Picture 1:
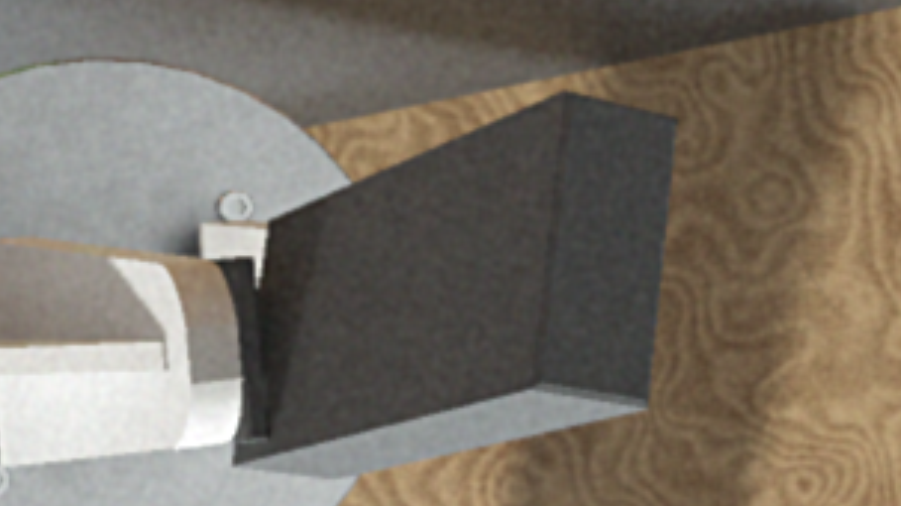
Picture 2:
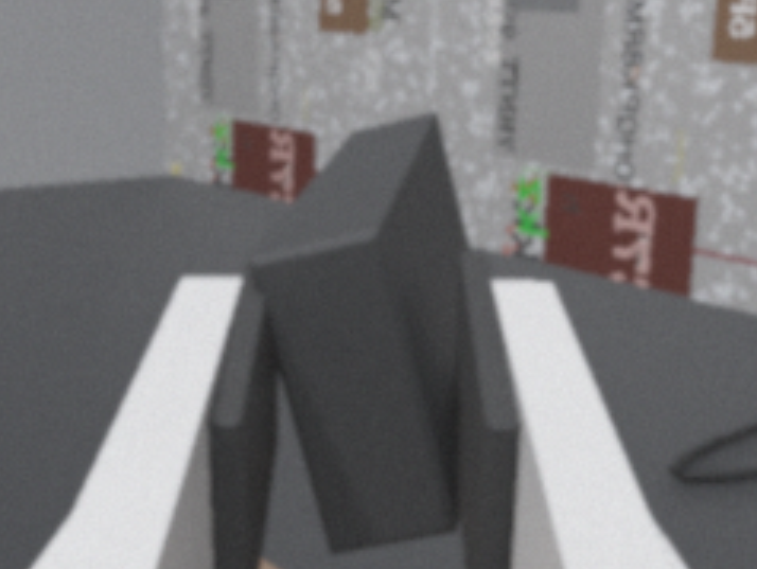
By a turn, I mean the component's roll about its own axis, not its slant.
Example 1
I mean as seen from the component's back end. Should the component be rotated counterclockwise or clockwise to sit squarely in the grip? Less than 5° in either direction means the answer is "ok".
clockwise
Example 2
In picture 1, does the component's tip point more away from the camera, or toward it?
toward
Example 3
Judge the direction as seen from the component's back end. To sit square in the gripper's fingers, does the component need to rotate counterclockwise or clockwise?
clockwise
